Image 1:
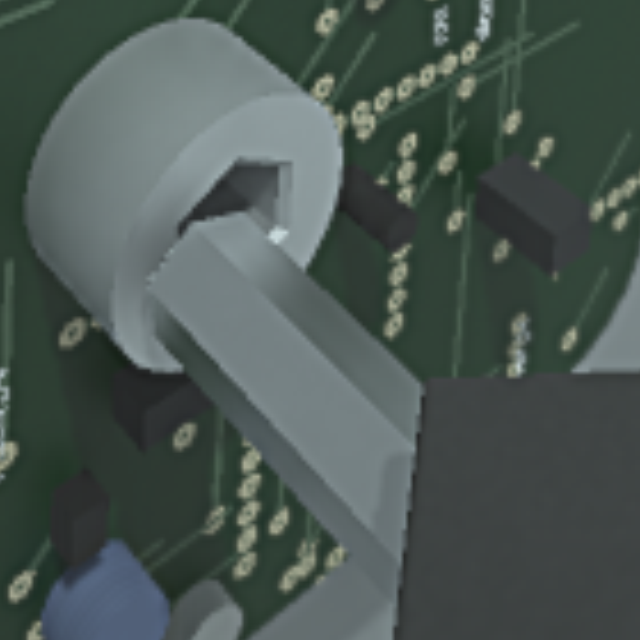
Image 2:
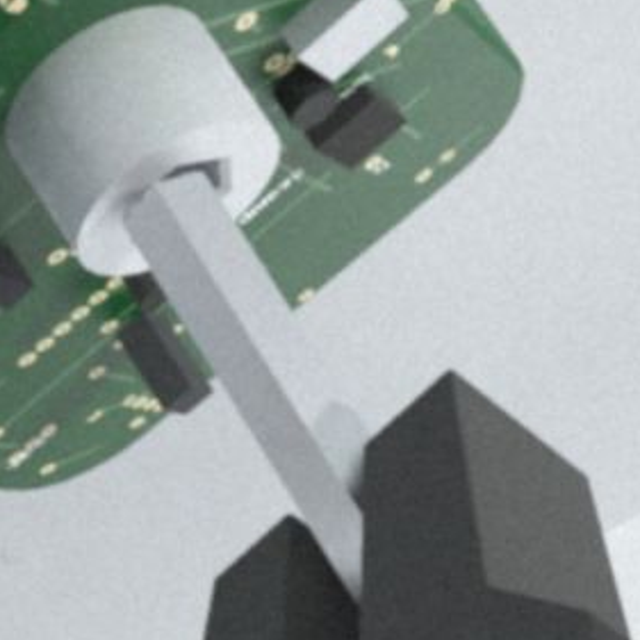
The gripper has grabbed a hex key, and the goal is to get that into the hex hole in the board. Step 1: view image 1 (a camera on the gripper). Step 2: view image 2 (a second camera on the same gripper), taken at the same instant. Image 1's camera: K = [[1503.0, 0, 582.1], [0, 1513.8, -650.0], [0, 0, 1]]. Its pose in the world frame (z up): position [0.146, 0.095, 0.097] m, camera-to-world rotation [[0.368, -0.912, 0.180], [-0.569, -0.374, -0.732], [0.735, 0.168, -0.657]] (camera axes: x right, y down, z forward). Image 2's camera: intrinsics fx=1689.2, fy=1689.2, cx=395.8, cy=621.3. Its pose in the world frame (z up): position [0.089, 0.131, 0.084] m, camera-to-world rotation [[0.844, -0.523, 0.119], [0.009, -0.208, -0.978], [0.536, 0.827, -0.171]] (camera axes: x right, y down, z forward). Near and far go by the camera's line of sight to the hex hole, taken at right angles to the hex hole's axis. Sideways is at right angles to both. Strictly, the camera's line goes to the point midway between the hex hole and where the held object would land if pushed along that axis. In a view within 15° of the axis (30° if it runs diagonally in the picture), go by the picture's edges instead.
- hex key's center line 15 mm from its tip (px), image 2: [275, 379]
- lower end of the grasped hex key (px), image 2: [165, 202]
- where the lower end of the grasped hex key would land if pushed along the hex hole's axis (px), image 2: [156, 189]
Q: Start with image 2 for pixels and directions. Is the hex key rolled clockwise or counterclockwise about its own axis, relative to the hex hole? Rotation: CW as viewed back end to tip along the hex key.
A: counterclockwise
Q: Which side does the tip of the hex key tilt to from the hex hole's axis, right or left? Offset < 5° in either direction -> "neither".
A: neither
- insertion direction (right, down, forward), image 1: [-0.74, -0.17, 0.66]
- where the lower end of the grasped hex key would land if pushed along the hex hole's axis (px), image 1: [184, 257]
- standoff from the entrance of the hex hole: 0.0011 m
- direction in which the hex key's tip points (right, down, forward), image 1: [-0.73, -0.19, 0.65]
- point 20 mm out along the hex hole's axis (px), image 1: [457, 440]
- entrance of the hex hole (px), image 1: [234, 229]
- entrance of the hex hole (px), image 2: [180, 200]
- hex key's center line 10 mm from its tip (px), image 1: [298, 375]
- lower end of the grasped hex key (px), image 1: [195, 268]
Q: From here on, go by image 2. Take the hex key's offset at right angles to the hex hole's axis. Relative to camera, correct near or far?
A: Far
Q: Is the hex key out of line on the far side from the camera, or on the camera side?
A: On the camera side, 3.4 mm.
